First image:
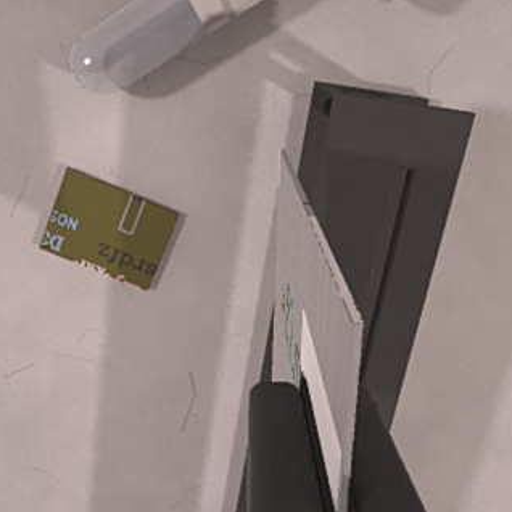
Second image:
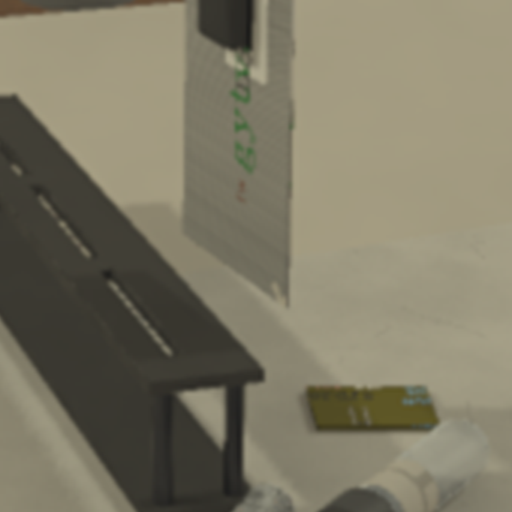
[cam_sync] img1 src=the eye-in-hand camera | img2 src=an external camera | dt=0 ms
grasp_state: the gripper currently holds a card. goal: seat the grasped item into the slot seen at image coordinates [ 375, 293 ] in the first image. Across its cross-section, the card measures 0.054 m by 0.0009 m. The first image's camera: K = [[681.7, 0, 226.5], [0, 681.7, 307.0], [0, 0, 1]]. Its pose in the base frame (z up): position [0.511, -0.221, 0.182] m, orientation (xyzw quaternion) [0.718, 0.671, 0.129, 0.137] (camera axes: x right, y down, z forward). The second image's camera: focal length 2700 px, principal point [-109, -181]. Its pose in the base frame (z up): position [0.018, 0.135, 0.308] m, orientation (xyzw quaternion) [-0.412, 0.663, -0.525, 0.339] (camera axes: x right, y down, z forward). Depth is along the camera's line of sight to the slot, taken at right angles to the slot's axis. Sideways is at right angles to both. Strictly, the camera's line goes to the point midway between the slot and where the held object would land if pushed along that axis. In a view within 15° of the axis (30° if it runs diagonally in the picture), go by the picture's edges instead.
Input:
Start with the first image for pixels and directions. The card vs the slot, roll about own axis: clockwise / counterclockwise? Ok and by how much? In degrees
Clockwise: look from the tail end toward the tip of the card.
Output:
counterclockwise, 8°
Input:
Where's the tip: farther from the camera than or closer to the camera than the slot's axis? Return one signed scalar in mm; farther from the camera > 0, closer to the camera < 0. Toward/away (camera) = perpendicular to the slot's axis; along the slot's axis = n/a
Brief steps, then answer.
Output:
The first image: tip at [277, 279], slot at [375, 293]
The second image: tip at [233, 269], slot at [139, 309]
Let g be the gap along the axis, d the offset away from the first image's camera, and s the offset to the right in the first image
s ≈ -18.4 mm
In the first image it looks -12.5 mm out along the axis: 0.4 g + 0.91 d + 0.13 s = -12.5
In the second image it looks 10.3 mm out along the axis: 0.92 g + 0.25 d - 0.3 s = 10.3
Solving: g = 9.3 mm, d = -15.2 mm
Answer: -15.2
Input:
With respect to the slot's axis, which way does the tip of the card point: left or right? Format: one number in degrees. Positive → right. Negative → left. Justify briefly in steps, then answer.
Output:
Tip at [277, 279]
30 mm back along its center line: [288, 339]
If it were straight, that would be at [289, 338]
The difference has a component of 1.5 px left
At about 5.95 px/mm, that's 1.5 / 5.95 = 0.3 mm
Its tail end leans asin(0.3 / 30) = 1° that way, so its tip points right
Answer: 1
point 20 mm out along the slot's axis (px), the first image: [396, 329]
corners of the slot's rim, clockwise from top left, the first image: [398, 168], [412, 170], [355, 402], [343, 401]
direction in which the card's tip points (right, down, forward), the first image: [0.01, -0.37, 0.93]
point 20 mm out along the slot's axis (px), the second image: [140, 234]
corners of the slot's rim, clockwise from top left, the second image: [100, 269], [111, 267], [183, 353], [171, 354]
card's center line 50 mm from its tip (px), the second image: [237, 79]
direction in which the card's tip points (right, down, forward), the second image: [0.01, 0.98, 0.21]
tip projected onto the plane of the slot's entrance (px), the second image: [233, 304]
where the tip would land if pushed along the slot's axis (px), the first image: [274, 265]
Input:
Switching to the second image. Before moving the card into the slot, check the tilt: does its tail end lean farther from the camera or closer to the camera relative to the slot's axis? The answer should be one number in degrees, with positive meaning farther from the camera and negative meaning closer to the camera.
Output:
0
